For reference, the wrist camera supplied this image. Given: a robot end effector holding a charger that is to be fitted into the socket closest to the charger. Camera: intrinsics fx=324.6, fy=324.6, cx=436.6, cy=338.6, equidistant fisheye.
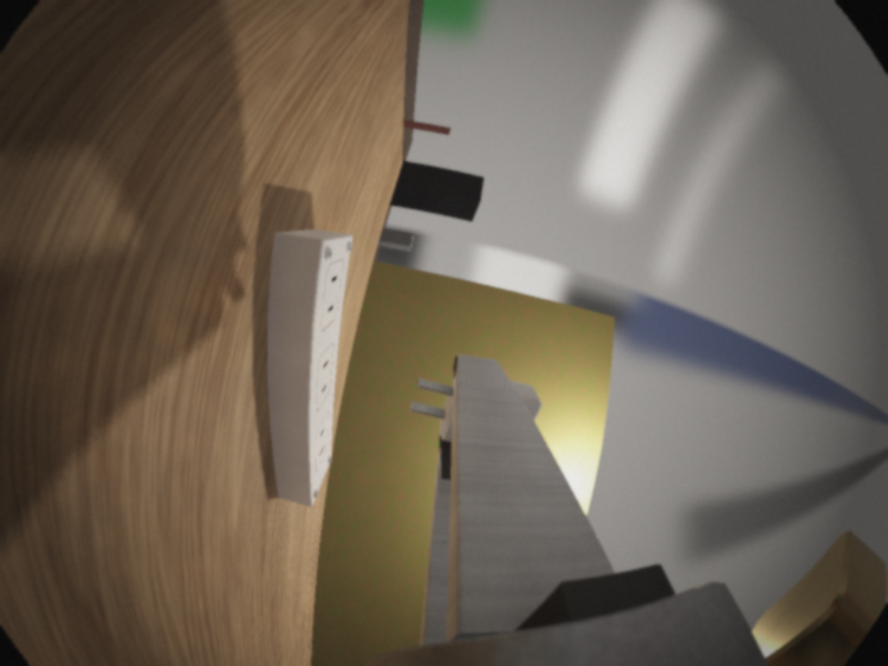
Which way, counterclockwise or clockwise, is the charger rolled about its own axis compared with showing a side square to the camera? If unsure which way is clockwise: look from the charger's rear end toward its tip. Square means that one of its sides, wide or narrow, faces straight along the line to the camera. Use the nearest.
counterclockwise

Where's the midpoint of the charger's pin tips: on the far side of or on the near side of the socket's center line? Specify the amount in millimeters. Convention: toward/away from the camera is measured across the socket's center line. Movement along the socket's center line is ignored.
Unclear from this view: somewhere between 3.0 mm to the near side and 9.0 mm to the far side. I'd look again from closer, or from another side.
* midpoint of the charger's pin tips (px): (414, 394)
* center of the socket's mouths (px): (324, 376)
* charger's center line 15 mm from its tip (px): (446, 402)
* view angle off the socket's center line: 76°
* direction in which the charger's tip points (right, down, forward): [-0.96, -0.26, -0.09]
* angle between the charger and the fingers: 90°
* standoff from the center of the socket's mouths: 41.6 mm
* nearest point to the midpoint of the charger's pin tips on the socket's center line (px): (414, 395)
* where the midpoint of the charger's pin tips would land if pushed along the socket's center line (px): (325, 376)
